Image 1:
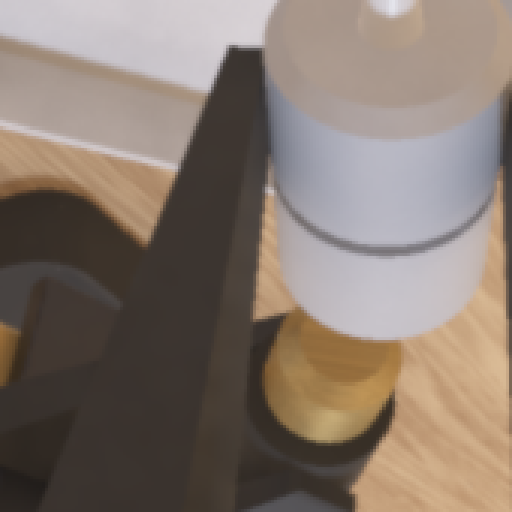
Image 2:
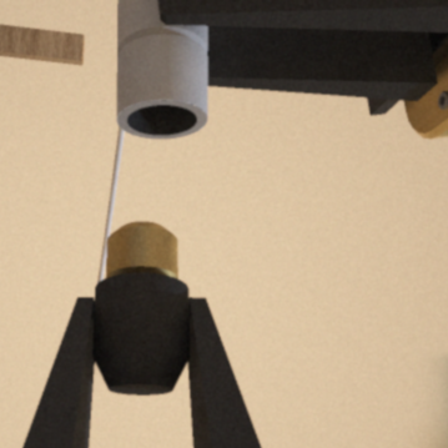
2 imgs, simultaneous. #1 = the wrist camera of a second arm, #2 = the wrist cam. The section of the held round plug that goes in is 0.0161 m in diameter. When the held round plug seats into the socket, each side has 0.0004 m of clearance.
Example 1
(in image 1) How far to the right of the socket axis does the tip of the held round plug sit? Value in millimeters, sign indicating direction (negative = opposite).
-4.1
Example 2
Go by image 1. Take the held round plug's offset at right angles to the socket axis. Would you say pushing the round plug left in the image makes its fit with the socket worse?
Yes
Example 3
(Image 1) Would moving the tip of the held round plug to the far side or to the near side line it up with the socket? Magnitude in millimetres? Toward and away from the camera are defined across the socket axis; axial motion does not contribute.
Near side, 4.7 mm
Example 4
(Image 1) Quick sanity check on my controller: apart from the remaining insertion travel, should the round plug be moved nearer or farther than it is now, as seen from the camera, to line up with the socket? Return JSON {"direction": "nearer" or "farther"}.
{"direction": "nearer"}
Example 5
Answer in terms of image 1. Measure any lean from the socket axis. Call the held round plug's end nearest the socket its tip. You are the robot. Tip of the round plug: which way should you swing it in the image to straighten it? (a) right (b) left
b
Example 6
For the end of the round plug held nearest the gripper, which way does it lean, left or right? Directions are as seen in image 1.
left
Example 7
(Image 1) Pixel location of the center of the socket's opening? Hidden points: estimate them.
(382, 248)
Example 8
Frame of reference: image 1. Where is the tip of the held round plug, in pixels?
(344, 342)
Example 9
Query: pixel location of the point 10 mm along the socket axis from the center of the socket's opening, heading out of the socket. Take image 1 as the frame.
(380, 298)
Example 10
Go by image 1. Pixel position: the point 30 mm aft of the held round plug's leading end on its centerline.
(295, 441)
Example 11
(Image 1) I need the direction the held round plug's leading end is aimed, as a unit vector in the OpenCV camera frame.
[0.25, -0.61, -0.75]
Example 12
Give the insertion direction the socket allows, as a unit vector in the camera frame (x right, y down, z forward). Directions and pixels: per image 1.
[0.02, -0.65, -0.76]
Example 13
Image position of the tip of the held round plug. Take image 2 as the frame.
(142, 232)
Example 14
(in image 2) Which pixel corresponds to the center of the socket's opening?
(162, 121)
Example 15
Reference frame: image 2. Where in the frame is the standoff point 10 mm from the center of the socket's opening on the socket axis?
(161, 161)
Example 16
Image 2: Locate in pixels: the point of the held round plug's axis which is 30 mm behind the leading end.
(141, 361)
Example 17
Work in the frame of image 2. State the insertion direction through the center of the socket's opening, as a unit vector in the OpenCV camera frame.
[0.01, -1.00, 0.08]
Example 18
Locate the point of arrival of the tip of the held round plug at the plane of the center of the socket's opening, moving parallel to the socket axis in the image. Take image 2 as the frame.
(143, 112)
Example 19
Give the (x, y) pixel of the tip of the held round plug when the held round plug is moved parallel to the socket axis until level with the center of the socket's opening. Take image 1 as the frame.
(344, 210)
